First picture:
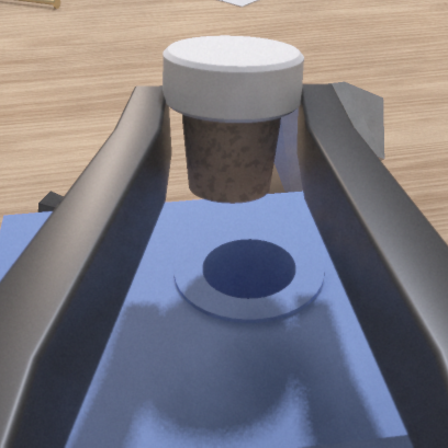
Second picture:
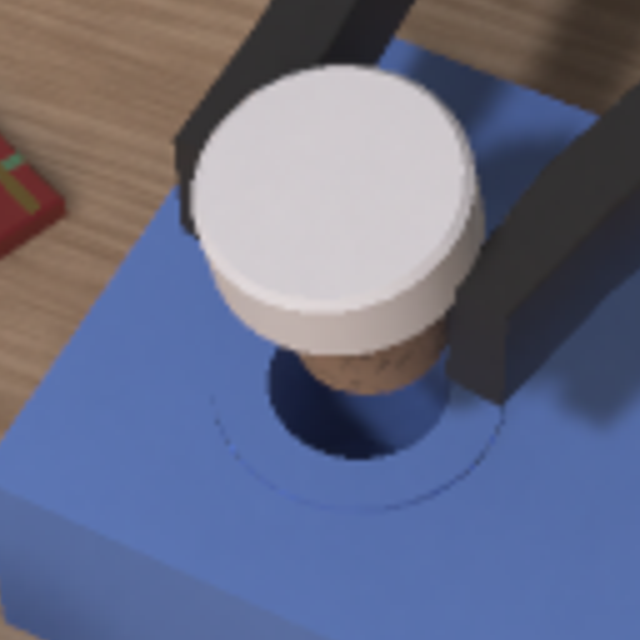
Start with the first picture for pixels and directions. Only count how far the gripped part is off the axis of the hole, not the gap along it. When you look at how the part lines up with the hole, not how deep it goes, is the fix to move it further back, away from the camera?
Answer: No

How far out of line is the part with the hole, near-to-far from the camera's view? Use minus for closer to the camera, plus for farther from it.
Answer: +3.4 mm

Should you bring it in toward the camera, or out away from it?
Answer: In toward the camera

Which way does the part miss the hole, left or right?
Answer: left

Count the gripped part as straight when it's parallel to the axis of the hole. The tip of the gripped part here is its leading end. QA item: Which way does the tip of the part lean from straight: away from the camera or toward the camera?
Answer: The tip leans 10° toward the camera.

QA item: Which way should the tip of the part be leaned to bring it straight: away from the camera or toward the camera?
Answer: The tip should be leaned 10° away from the camera.

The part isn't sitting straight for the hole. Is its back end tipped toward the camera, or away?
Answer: Away

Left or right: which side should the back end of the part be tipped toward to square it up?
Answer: Left

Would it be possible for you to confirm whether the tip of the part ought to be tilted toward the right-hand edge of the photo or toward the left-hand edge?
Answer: It ought to be tilted toward the right-hand edge.
